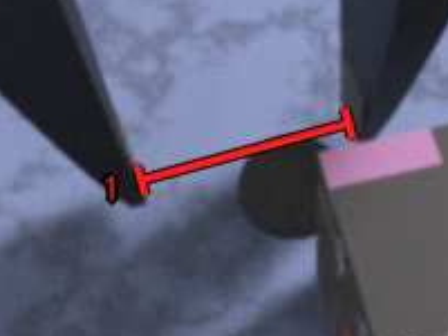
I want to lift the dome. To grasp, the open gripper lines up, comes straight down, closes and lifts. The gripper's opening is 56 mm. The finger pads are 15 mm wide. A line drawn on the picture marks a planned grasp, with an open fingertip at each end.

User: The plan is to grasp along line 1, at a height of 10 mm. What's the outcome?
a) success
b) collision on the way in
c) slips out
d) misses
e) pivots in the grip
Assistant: c
